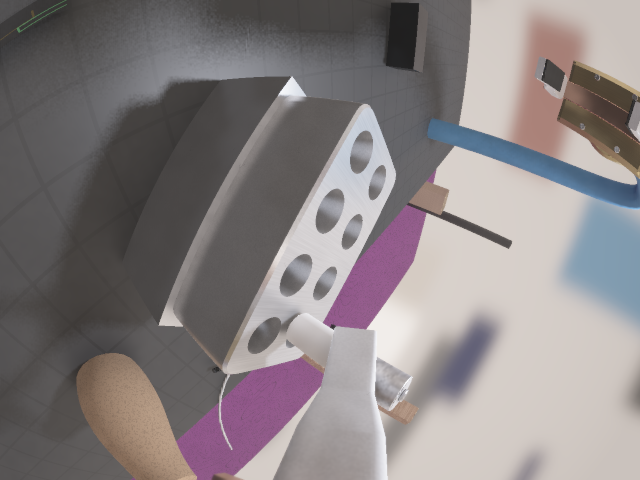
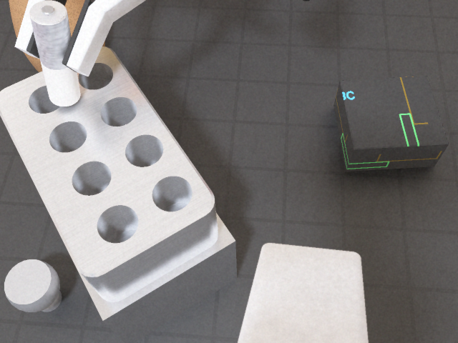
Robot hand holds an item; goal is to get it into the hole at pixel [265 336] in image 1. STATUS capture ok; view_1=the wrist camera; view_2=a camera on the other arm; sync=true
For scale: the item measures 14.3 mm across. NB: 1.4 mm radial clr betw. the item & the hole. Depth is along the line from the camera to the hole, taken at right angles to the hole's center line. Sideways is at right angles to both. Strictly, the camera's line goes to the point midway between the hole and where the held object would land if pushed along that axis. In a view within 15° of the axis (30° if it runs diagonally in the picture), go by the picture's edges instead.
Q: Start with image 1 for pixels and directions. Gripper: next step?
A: Tilt the item's tail end 10° away from the camera, pivoting on its tip. Move the item 10.9 mm down in the image and 14.6 mm towards the camera. Then guide it straight in.
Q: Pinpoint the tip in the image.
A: (298, 327)
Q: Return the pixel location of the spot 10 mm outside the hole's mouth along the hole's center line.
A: (284, 351)
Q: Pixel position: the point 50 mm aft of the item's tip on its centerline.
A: (401, 394)
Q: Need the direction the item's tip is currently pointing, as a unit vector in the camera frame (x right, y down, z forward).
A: [-0.73, -0.30, 0.62]
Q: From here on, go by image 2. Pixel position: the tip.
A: (64, 95)
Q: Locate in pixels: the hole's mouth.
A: (95, 76)
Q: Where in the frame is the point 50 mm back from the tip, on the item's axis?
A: (48, 11)
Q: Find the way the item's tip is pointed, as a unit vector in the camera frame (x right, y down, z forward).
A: [-0.14, 0.53, 0.84]
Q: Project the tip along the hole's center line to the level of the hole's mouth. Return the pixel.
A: (66, 98)
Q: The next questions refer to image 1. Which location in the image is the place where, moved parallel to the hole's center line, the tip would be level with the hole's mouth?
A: (294, 324)
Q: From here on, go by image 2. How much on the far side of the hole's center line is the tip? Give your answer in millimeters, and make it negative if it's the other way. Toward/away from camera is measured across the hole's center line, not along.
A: -6.8
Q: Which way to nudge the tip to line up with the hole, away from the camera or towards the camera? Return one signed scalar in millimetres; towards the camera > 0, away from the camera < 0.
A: -6.8
